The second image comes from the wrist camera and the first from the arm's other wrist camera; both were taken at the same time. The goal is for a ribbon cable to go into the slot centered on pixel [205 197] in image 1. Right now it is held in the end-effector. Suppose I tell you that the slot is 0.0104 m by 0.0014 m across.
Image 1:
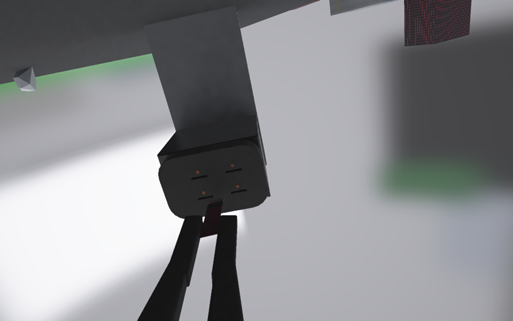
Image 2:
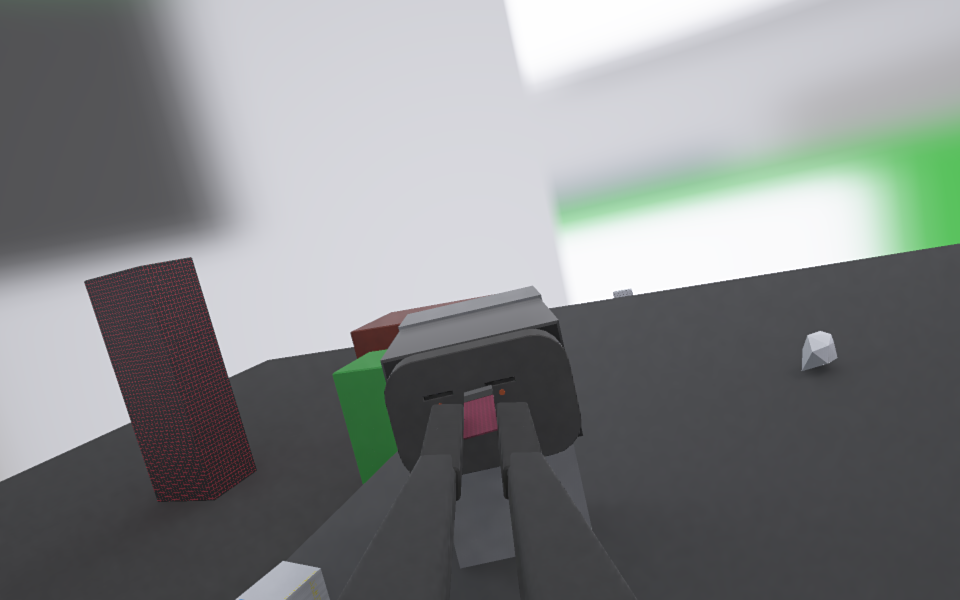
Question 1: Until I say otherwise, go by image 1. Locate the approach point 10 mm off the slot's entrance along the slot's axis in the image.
(203, 205)

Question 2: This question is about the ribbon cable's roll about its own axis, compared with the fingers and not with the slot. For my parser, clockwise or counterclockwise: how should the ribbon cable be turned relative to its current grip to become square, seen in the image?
clockwise

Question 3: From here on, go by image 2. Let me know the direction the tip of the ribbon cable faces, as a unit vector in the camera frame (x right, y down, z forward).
[-0.02, -0.15, 0.99]

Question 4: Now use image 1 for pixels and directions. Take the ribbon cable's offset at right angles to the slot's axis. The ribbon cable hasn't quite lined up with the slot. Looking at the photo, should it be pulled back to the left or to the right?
It should be pulled back to the left.

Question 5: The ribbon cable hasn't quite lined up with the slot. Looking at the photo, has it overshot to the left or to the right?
It has overshot to the right.

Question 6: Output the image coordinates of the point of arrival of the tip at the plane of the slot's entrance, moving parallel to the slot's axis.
(217, 196)

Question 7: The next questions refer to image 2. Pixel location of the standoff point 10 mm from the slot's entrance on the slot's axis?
(501, 390)

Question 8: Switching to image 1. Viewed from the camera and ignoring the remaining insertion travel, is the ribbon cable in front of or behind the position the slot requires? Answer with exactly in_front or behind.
in_front

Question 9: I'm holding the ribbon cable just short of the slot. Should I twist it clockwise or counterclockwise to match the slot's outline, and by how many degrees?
Clockwise, 3 degrees.

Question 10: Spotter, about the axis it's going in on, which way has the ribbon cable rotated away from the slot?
Counterclockwise

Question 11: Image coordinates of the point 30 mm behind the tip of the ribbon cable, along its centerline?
(210, 226)

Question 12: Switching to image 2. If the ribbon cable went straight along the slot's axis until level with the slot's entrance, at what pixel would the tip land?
(477, 385)

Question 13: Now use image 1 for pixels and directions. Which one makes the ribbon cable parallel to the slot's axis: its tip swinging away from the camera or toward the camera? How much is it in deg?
0°

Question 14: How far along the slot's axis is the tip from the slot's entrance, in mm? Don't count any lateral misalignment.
5 mm

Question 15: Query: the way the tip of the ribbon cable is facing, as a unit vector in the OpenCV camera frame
[-0.01, -0.35, 0.94]

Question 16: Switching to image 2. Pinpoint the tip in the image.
(478, 389)

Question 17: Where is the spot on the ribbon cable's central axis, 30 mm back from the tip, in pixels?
(480, 422)

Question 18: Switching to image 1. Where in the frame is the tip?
(216, 199)

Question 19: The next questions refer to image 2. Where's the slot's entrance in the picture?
(499, 382)

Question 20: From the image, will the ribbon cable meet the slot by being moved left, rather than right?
No

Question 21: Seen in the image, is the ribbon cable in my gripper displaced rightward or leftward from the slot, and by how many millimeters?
Leftward, 8 mm
